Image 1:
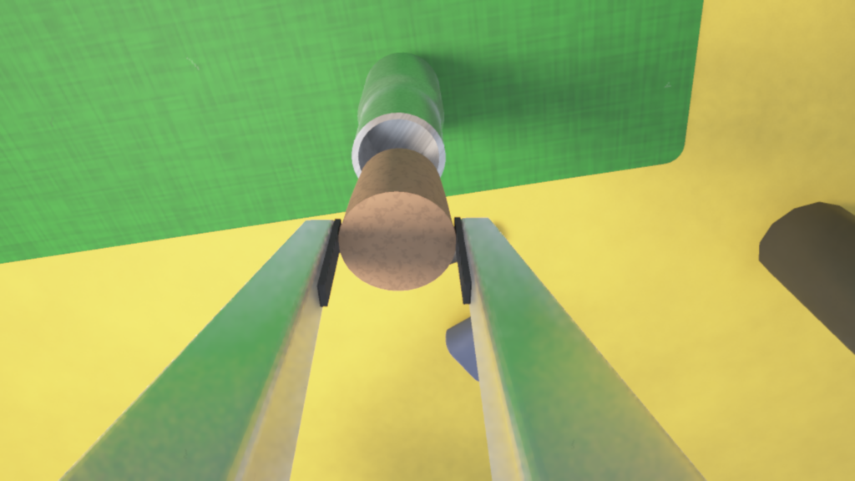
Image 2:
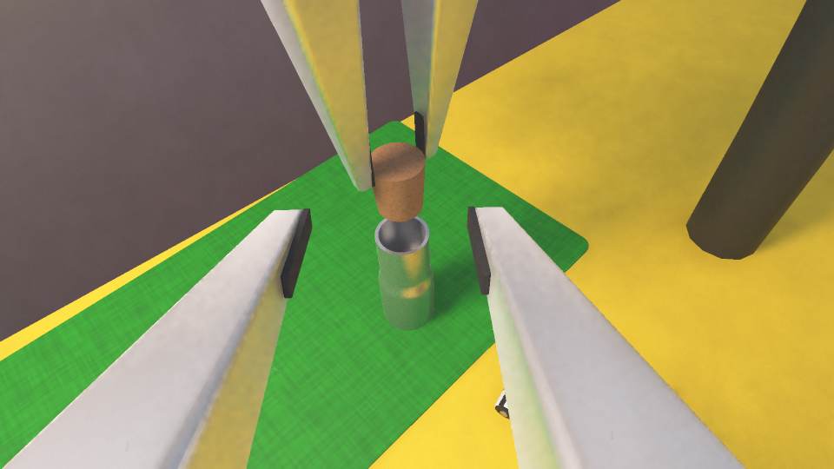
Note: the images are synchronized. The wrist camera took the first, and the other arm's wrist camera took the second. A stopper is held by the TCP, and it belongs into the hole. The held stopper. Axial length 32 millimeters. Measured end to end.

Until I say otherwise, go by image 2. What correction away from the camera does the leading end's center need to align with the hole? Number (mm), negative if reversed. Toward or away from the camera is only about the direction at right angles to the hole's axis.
-1.0
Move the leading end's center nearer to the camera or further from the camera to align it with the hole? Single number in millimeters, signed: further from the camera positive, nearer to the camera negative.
-1.0
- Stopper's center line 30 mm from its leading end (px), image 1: [397, 239]
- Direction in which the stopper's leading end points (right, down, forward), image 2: [0.03, 0.64, 0.76]
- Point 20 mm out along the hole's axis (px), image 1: [397, 184]
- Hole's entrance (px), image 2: [402, 233]
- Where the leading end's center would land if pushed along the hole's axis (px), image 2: [402, 232]
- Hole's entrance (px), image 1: [398, 158]
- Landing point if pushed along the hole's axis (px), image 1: [401, 156]
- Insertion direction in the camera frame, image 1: [-0.03, -0.53, 0.85]
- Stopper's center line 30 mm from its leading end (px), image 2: [396, 164]
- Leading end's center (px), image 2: [400, 204]
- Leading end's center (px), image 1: [400, 187]
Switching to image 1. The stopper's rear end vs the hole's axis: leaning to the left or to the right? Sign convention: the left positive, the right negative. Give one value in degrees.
0.0
